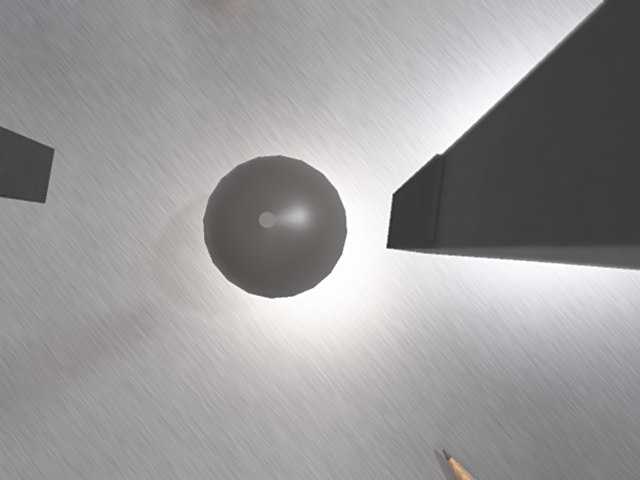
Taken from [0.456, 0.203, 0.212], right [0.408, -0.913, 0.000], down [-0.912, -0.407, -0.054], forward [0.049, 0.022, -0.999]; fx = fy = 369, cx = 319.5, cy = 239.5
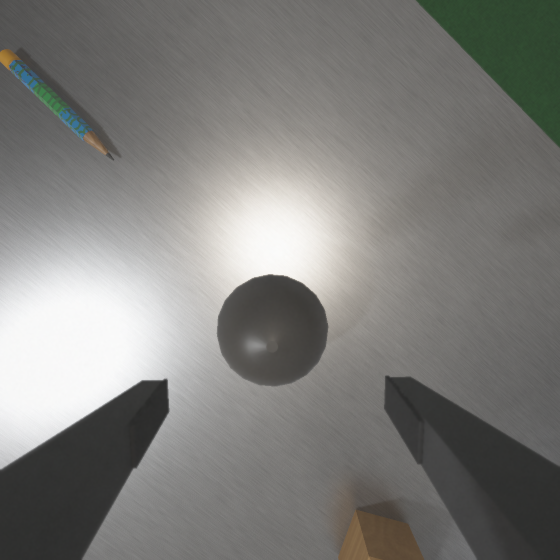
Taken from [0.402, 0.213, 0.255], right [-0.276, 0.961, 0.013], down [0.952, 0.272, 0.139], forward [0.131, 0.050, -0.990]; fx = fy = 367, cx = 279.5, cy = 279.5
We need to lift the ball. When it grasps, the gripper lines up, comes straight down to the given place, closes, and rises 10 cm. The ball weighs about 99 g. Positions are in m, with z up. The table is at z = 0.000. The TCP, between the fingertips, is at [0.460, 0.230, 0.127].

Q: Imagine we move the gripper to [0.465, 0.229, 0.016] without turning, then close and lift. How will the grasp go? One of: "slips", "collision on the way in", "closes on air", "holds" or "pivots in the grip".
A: holds

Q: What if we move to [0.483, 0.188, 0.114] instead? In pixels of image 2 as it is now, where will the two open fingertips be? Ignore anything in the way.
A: [61, 406] and [257, 404]

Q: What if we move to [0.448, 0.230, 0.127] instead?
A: [176, 365] and [394, 362]

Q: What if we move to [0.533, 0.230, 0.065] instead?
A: [169, 464] and [310, 462]
